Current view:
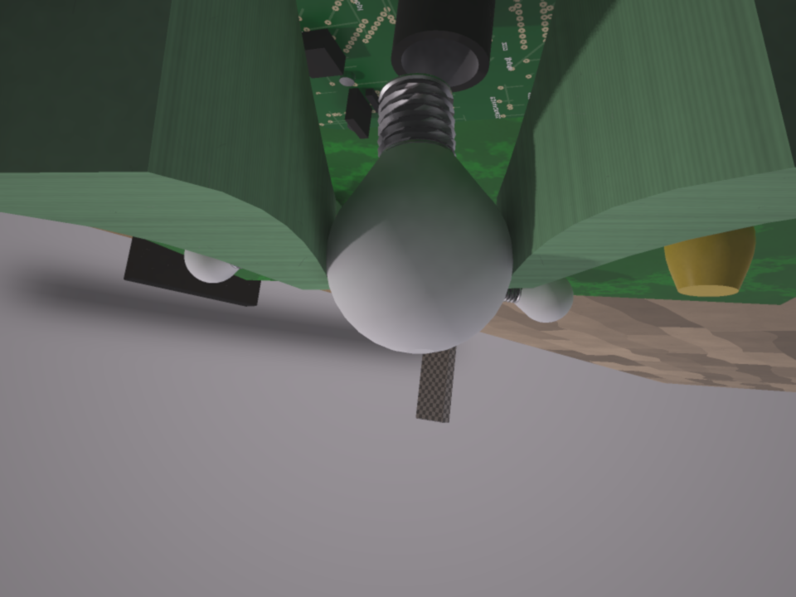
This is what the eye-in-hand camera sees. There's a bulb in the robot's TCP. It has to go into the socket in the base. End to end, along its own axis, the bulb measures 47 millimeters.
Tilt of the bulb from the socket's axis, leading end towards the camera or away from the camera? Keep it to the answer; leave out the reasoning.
away
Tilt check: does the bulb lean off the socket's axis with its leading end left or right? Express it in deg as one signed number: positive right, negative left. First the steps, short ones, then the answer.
Leading end at [415, 96]
30 mm back along its center line: [418, 249]
If it were straight, that would be at [396, 254]
The difference has a component of 21.0 px right
At about 5.86 px/mm, that's 21.0 / 5.86 = 3.6 mm
Its back end leans asin(3.6 / 30) = 7° that way, so its leading end points left
Final answer: -7
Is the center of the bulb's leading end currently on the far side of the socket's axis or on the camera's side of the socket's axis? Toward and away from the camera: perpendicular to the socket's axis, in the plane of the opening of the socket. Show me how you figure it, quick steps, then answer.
Leading end at [415, 96], socket at [439, 64]
Gap along the axis ≈ 8.6 mm
Pushed straight in, it lands at [420, 54]
Its miss has a component of 7.7 px towards the camera
Scale that way ≈ 3.36 px/mm
Offset = 7.7 / 3.36 = 2.3 mm
Final answer: camera's side
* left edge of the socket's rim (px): [401, 60]
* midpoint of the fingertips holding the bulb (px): [416, 244]
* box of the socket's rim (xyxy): [401, 38, 478, 87]
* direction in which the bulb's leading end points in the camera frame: [-0.01, -0.96, 0.27]
